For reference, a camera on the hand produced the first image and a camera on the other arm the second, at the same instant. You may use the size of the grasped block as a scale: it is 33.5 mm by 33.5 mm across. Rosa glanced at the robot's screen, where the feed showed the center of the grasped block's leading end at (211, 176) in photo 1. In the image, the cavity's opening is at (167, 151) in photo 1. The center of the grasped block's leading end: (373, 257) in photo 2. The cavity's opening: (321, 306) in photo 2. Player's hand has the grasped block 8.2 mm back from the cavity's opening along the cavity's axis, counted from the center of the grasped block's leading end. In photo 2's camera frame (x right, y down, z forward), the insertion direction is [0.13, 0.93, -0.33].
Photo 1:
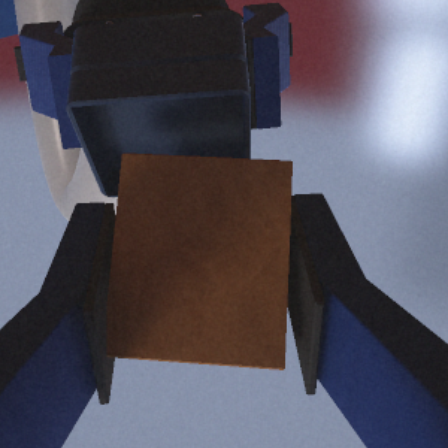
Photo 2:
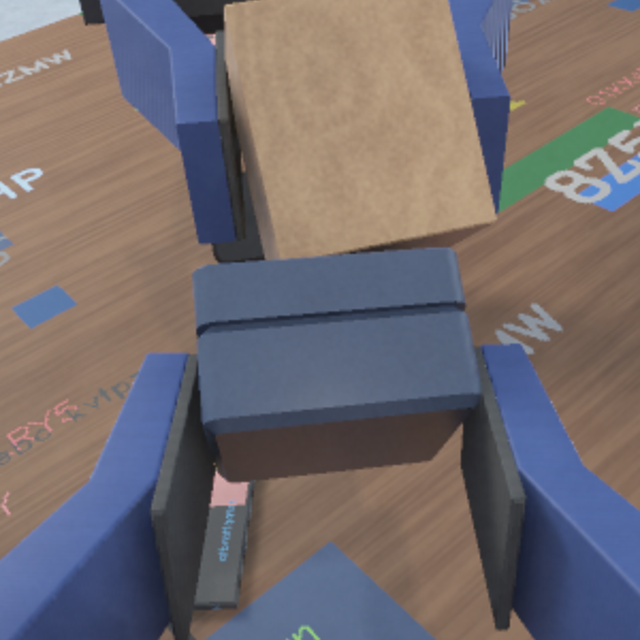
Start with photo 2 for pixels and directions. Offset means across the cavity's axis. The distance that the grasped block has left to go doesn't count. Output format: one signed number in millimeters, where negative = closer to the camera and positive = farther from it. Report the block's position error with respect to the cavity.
1.8
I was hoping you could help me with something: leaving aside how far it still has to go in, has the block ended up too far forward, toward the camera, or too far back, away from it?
back
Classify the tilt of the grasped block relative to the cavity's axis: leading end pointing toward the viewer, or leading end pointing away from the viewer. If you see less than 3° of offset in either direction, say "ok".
Away
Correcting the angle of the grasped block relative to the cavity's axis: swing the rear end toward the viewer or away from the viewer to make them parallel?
Away
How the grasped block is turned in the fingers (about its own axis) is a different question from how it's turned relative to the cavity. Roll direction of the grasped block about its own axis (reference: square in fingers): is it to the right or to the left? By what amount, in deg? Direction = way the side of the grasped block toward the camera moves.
4° right
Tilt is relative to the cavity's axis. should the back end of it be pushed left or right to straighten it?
right
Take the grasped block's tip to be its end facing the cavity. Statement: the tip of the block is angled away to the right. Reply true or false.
true
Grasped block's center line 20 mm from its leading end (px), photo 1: (205, 266)
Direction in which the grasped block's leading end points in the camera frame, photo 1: [0.07, -0.98, 0.21]
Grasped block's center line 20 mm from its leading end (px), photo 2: (347, 142)
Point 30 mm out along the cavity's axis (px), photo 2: (301, 149)
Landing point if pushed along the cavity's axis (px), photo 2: (379, 302)
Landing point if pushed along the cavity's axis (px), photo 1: (210, 147)
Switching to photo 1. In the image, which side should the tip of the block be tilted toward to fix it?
Left
